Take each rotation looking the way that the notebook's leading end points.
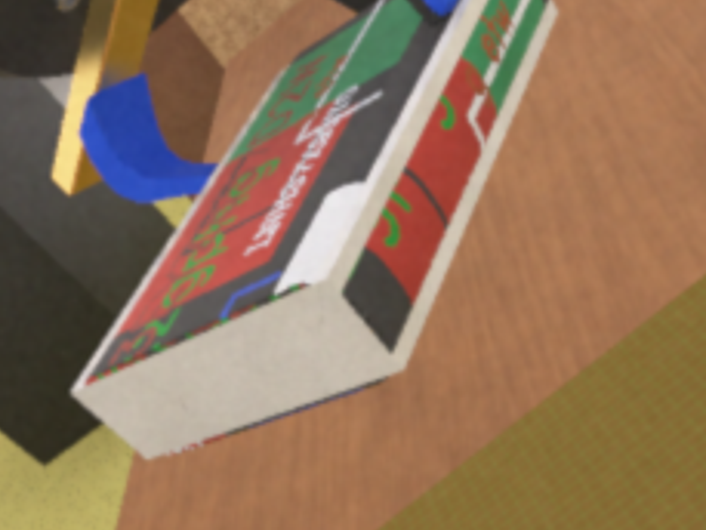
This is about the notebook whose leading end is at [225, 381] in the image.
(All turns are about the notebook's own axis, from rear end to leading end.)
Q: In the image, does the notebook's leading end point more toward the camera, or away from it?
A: Toward
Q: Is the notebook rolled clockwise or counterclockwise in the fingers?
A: Counterclockwise
